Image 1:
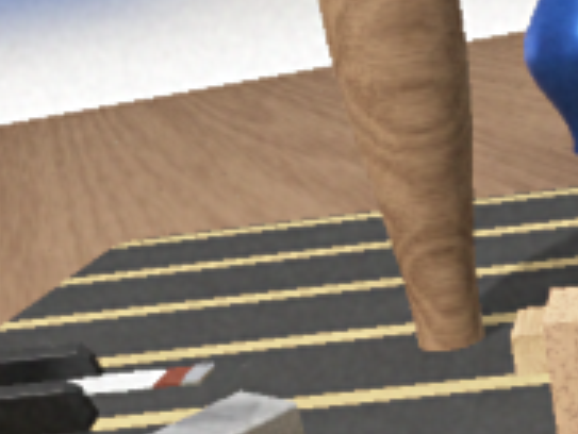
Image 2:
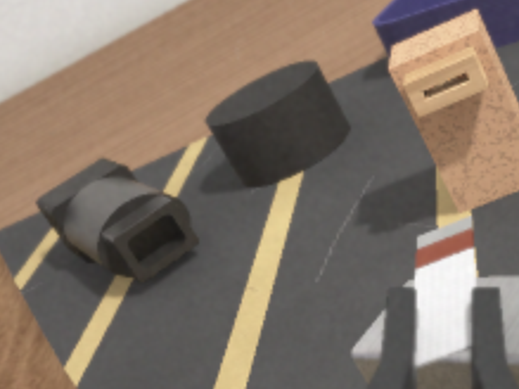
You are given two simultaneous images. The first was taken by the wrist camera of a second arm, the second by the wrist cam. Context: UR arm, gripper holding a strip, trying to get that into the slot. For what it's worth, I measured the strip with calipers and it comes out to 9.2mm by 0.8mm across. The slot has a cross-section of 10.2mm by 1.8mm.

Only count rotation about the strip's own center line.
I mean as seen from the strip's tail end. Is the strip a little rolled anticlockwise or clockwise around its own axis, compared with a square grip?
Anticlockwise

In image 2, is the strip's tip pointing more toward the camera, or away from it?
Away

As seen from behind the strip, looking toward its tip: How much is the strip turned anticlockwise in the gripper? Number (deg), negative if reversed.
+24

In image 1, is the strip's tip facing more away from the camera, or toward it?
Toward
